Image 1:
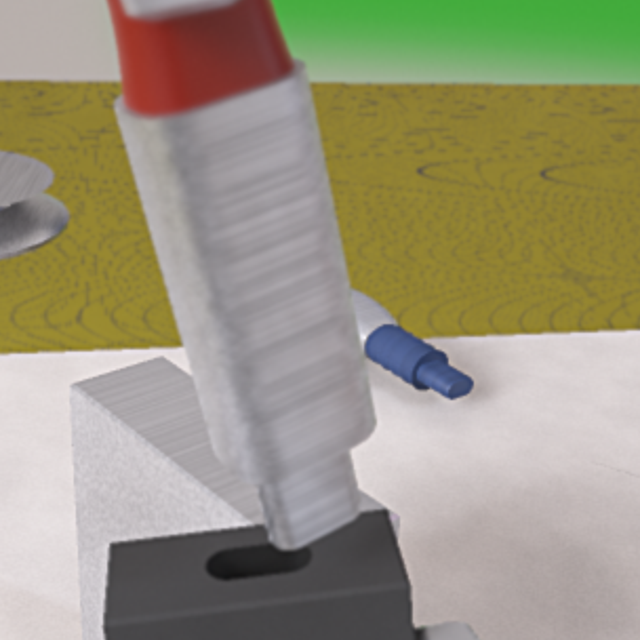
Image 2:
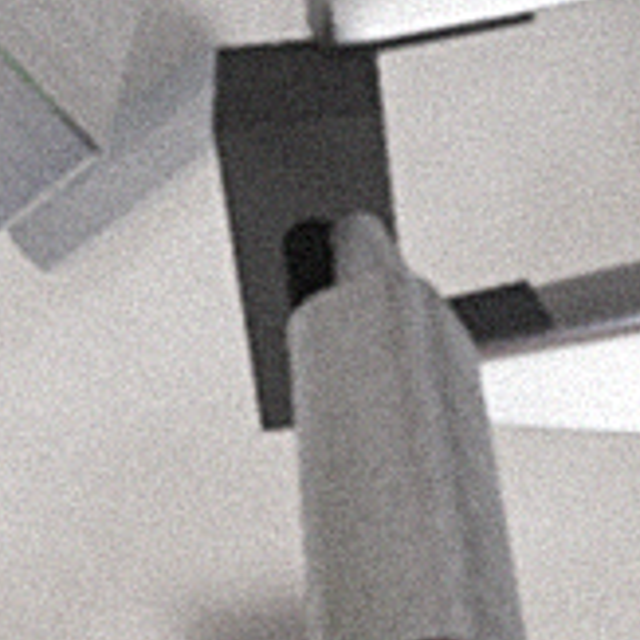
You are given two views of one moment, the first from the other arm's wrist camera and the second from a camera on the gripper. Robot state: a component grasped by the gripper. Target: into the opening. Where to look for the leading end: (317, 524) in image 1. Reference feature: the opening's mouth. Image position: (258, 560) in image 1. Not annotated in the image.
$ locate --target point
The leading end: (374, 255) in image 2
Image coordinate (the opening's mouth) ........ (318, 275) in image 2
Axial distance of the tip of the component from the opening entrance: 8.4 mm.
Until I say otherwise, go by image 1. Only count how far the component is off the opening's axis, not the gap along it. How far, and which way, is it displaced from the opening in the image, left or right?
7.1 mm right
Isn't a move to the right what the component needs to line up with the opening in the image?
No
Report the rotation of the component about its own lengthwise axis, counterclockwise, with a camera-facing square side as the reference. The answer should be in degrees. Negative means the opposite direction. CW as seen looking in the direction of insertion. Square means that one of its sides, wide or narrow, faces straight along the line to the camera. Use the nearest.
20
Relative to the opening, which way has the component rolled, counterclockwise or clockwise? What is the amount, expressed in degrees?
counterclockwise, 22°
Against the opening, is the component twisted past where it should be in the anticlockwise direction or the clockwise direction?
anticlockwise
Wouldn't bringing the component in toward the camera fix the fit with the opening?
No
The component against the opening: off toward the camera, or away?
toward the camera
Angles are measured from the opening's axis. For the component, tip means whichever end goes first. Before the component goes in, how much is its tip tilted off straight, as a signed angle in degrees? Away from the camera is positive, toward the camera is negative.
+2°
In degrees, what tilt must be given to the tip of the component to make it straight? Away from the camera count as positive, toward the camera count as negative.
-2°
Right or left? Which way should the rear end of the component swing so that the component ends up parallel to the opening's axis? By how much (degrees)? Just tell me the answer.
right, 8°
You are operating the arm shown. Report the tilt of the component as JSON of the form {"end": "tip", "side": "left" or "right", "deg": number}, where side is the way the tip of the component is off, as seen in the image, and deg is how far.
{"end": "tip", "side": "right", "deg": 8}
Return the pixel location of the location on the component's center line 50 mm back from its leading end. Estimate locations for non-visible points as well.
(212, 97)
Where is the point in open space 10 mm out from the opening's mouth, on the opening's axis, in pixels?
(251, 491)
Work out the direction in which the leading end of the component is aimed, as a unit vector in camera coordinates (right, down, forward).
[0.19, 0.86, 0.47]
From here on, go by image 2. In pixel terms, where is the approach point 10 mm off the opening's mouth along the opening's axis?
(319, 335)
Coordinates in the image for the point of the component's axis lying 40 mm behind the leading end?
(415, 596)
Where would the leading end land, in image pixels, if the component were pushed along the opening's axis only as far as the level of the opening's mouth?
(371, 207)
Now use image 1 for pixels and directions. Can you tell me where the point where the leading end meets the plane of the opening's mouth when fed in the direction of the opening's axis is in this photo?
(321, 583)
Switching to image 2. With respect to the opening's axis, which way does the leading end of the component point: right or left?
left
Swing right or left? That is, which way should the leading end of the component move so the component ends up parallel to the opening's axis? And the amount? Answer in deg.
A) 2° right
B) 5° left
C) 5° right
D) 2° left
A
